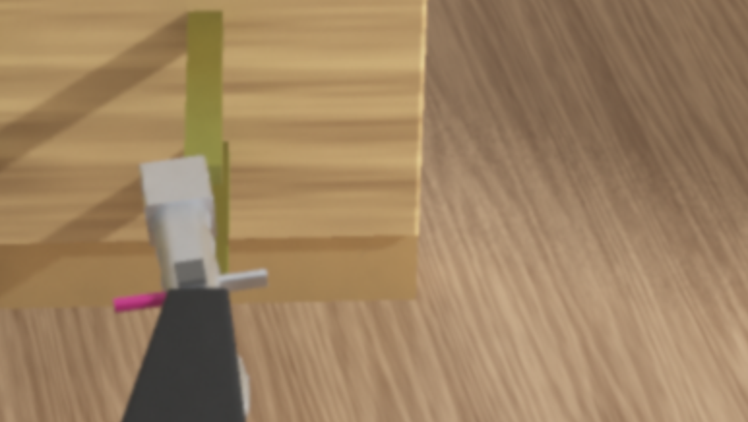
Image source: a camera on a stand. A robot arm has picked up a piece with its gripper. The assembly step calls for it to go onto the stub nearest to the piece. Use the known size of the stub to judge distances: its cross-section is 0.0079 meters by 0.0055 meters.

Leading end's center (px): (174, 179)
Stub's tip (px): (203, 175)
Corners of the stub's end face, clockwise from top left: (183, 166), (221, 165), (222, 185), (185, 185)
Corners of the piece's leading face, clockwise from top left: (137, 163), (205, 154), (209, 195), (143, 204)
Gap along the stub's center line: 1.1 mm
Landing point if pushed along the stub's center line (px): (174, 176)
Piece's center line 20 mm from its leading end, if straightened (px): (172, 244)

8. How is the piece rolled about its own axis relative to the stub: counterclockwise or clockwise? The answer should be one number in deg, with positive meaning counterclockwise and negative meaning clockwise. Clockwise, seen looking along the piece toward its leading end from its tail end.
2

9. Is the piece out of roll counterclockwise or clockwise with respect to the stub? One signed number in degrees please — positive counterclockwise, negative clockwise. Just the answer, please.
2

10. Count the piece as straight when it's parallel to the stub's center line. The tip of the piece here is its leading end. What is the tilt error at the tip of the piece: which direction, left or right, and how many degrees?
Left, 7°
